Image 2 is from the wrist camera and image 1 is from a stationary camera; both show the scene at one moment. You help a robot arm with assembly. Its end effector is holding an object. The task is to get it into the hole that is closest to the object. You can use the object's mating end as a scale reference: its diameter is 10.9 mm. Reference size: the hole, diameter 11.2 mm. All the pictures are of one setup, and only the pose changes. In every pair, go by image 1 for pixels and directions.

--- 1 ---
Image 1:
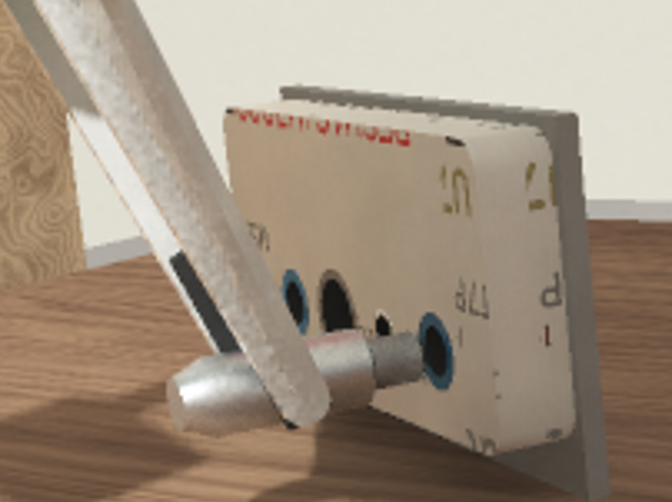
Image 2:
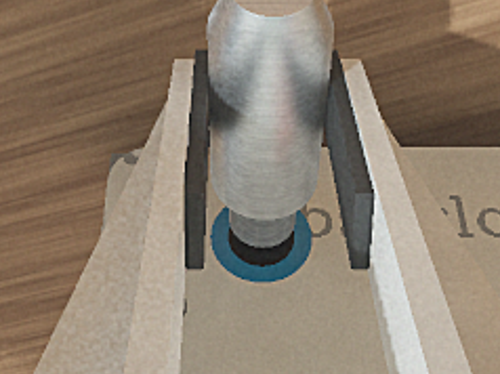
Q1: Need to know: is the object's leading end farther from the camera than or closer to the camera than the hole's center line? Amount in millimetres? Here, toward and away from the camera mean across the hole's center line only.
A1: 0.0 mm
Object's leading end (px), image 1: (419, 355)
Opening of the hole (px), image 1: (435, 351)
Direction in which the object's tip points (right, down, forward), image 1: [0.86, -0.17, 0.49]

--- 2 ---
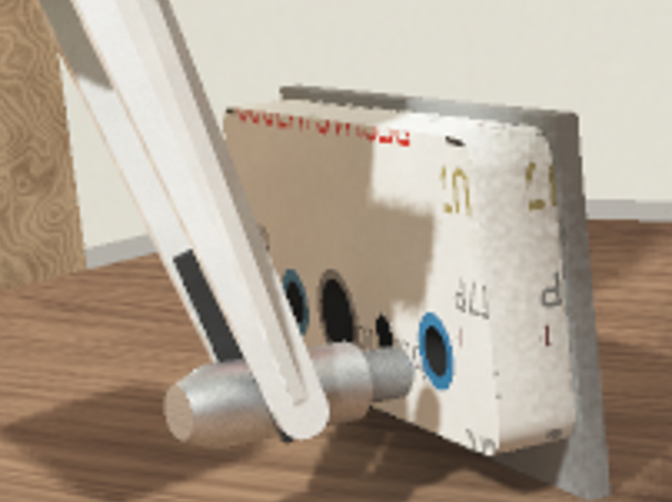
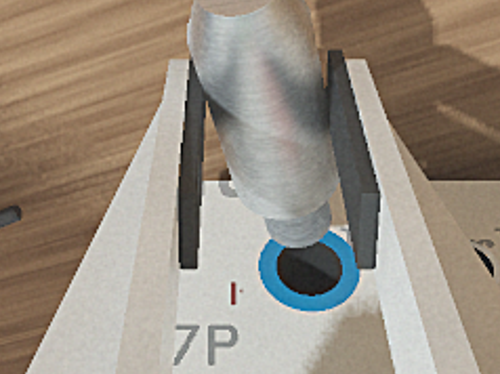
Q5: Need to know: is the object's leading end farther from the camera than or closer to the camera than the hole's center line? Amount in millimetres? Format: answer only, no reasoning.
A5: Closer, 1.2 mm
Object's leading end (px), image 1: (404, 371)
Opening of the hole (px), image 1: (435, 351)
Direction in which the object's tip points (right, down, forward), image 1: [0.75, -0.12, 0.66]

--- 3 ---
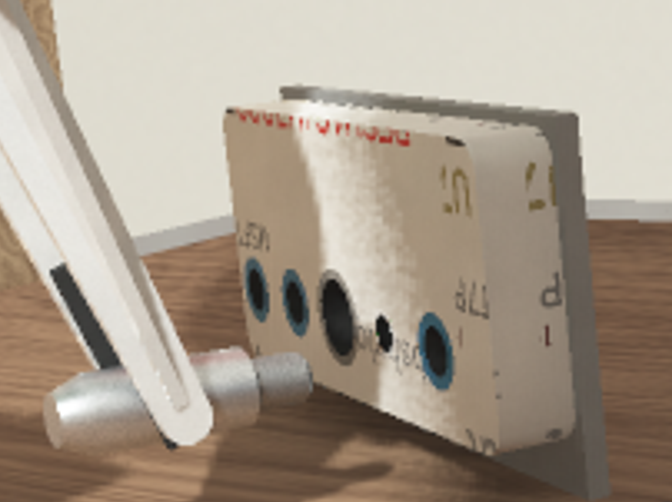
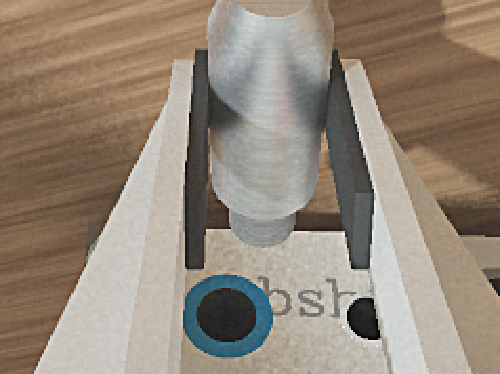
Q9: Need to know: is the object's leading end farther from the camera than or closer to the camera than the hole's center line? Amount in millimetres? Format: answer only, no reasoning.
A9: Farther, 4.4 mm
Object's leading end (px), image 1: (305, 376)
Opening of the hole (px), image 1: (435, 351)
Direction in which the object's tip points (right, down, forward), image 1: [0.83, -0.13, 0.54]

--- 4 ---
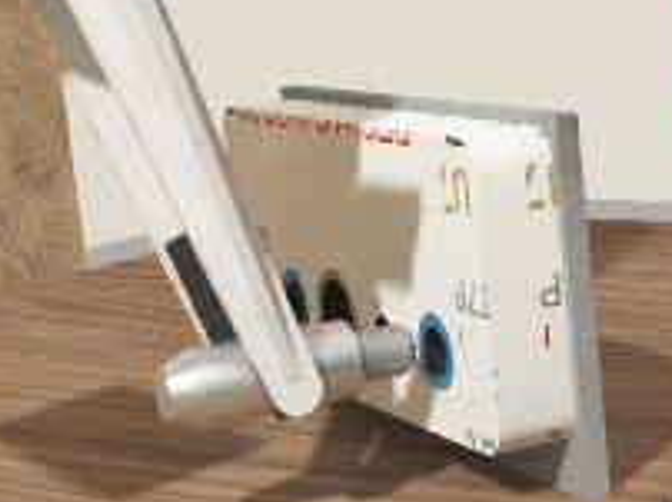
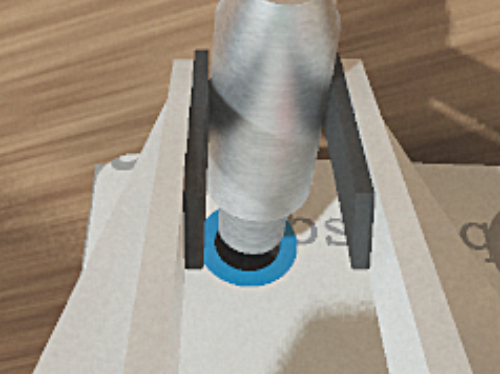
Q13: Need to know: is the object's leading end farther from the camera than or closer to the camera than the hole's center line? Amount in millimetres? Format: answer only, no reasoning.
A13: Closer, 0.4 mm
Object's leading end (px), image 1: (408, 347)
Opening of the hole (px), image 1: (435, 351)
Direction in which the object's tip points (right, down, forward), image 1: [0.86, -0.16, 0.48]
